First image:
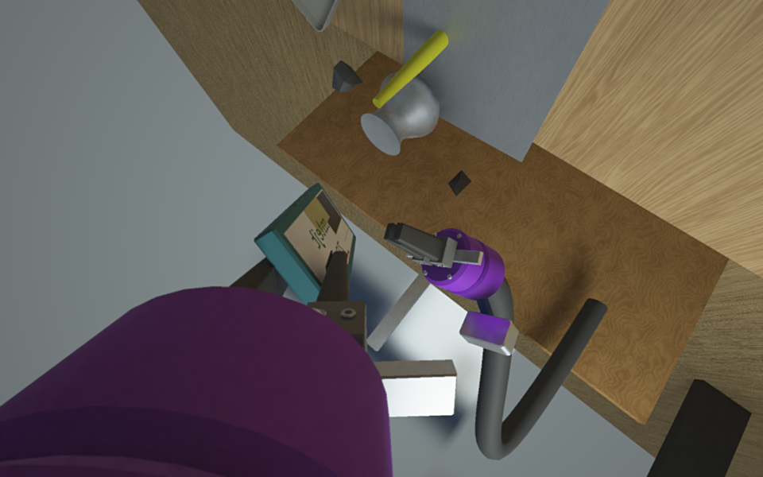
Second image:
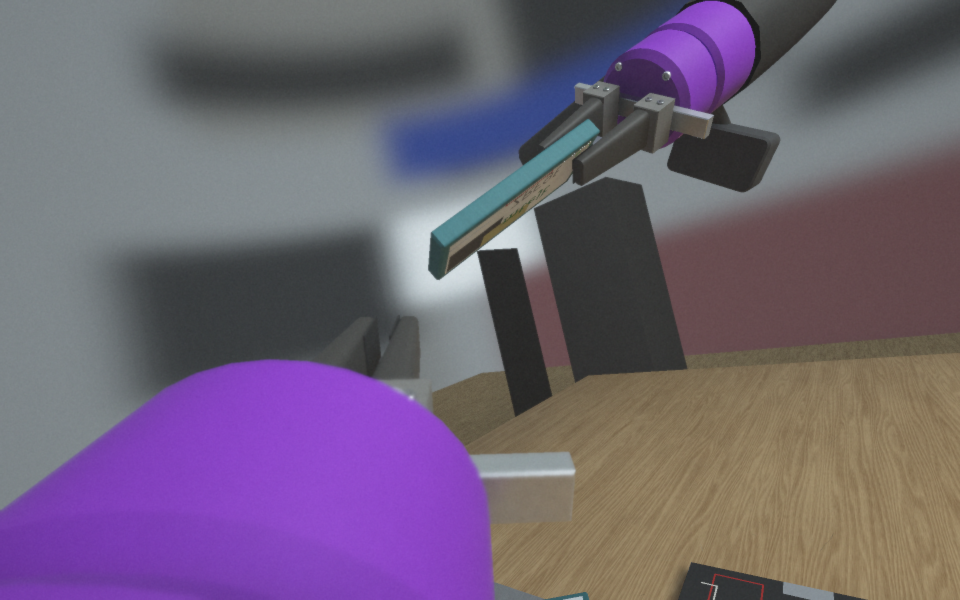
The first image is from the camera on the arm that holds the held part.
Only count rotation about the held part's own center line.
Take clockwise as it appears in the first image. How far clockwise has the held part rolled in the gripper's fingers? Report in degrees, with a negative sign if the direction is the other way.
-31
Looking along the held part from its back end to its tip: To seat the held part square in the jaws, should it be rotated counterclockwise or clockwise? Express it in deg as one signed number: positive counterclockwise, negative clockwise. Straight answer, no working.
-31
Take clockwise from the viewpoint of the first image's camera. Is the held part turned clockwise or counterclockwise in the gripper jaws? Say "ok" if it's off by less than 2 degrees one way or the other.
Counterclockwise
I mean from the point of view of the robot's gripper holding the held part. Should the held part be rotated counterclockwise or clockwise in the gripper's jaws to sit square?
Clockwise
